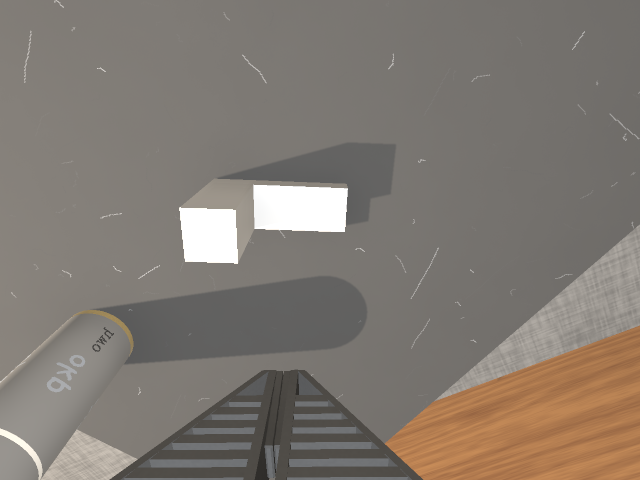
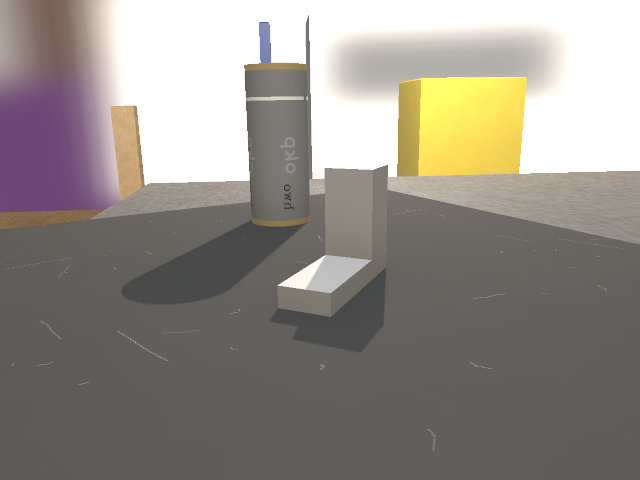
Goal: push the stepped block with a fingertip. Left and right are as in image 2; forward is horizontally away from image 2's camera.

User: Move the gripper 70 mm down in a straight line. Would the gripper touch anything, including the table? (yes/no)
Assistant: no
